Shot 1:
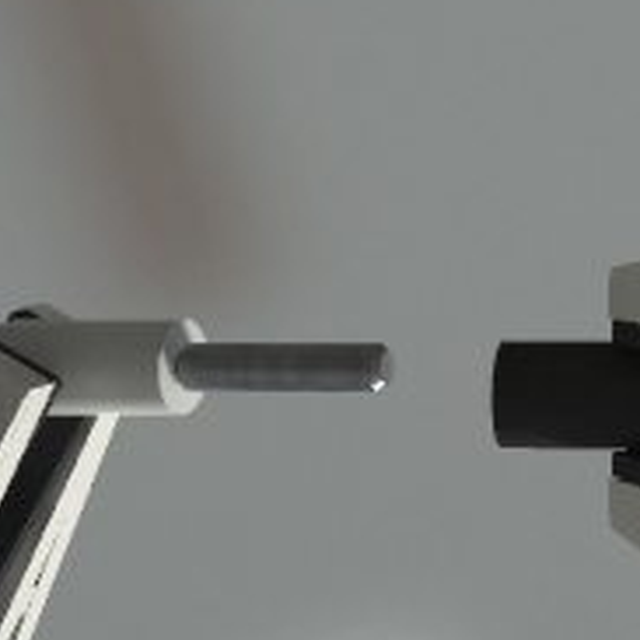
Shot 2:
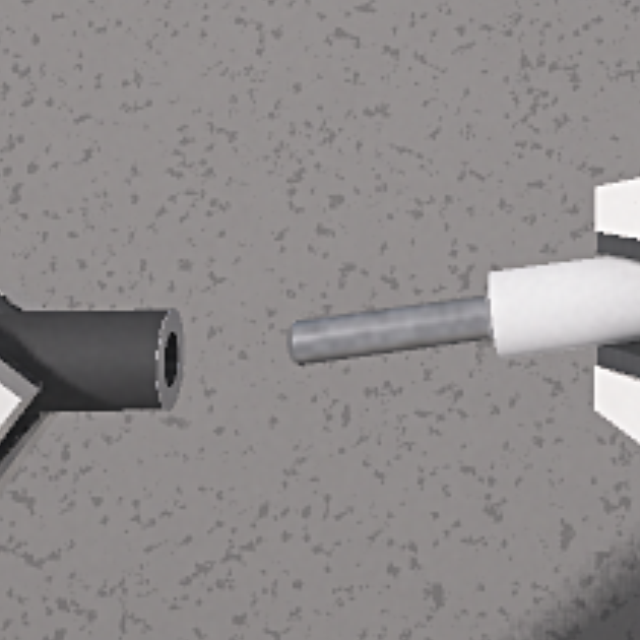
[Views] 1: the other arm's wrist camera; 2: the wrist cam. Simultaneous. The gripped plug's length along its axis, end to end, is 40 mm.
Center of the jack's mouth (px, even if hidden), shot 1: (503, 393)
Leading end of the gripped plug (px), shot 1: (387, 368)
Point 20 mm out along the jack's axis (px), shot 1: (259, 391)
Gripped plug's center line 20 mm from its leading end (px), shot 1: (162, 366)
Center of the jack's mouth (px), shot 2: (170, 359)
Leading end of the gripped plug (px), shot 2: (290, 343)
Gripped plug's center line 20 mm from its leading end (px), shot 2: (517, 312)
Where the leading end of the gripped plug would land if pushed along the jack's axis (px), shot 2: (176, 345)
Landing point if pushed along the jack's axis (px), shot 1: (506, 369)
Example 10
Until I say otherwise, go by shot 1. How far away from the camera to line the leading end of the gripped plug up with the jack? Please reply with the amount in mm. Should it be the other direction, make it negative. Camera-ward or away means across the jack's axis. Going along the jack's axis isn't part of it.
-1
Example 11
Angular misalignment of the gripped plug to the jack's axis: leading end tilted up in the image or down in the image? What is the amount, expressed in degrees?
0°
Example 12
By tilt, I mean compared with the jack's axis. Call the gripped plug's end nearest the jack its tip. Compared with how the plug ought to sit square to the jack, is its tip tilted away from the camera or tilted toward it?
Toward it
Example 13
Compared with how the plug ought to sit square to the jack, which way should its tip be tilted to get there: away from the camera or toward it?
Away from the camera
